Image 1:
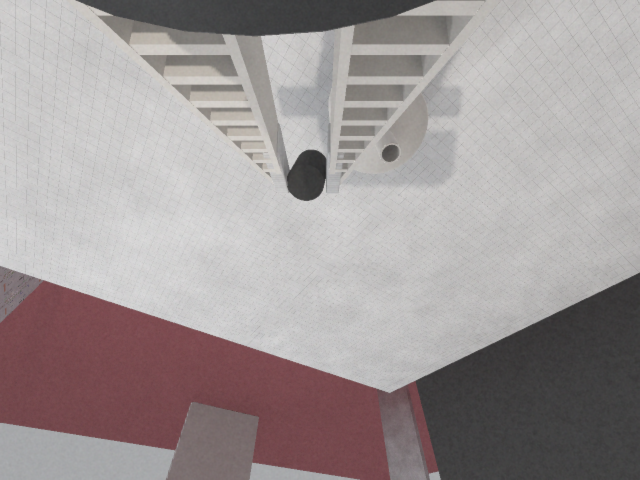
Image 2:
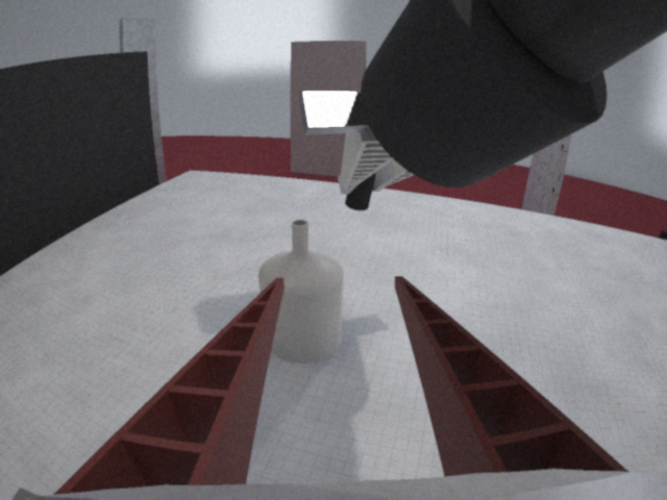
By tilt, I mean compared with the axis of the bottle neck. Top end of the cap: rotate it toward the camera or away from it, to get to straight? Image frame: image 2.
Away
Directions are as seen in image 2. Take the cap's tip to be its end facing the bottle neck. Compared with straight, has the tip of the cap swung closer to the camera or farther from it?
farther
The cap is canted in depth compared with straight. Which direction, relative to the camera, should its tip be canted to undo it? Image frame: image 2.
Toward the camera
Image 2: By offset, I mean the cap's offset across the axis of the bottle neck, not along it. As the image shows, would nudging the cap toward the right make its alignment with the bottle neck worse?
Yes
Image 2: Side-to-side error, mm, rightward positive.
37.2 mm
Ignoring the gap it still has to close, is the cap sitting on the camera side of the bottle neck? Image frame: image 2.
No
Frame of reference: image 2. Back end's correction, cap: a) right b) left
b
